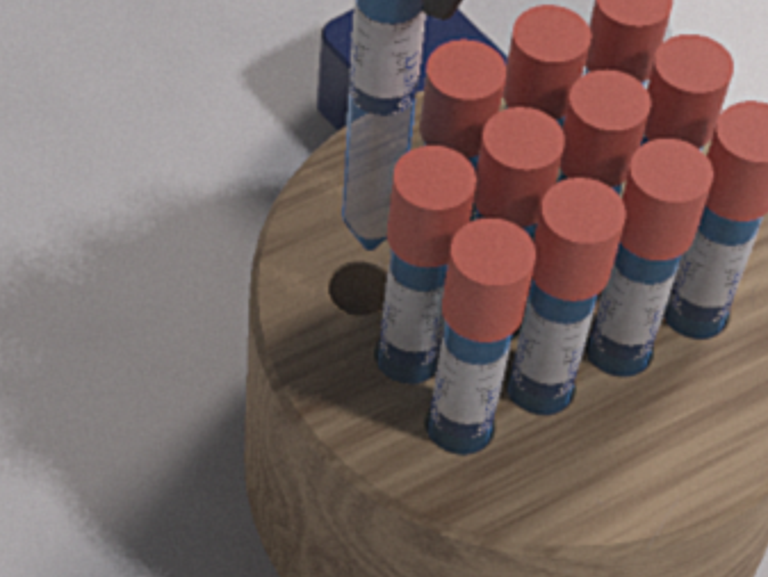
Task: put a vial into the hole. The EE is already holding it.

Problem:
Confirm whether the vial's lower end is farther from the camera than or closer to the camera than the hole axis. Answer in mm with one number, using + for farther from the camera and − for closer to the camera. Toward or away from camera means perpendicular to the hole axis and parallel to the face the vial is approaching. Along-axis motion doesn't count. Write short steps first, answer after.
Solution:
Tip at (370, 245), hole at (360, 288)
Gap along the axis ≈ 7.4 mm
Pushed straight in, it lands at (367, 273)
Its miss has a component of 15.6 px farther from the camera
Scale that way ≈ 5.07 px/mm
Offset = 15.6 / 5.07 = 3.1 mm
Answer: +3.1
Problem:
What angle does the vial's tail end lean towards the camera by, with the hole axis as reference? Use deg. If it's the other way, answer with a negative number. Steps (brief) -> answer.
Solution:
Tip at (370, 245)
50 mm back along its center line: (387, 34)
If it were straight, that would be at (394, 20)
The difference has a component of 14.0 px closer to the camera
At about 5.43 px/mm, that's 14.0 / 5.43 = 2.6 mm
Its tail end leans asin(2.6 / 50) = 3° that way, so its tip points farther from the camera
Answer: +3
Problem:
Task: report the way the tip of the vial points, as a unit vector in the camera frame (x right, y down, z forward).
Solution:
[0.03, 0.52, 0.85]
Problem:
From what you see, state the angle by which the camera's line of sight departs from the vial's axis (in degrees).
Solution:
35°
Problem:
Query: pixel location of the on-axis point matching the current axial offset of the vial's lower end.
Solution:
(363, 260)
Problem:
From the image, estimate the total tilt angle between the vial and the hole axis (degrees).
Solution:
3°
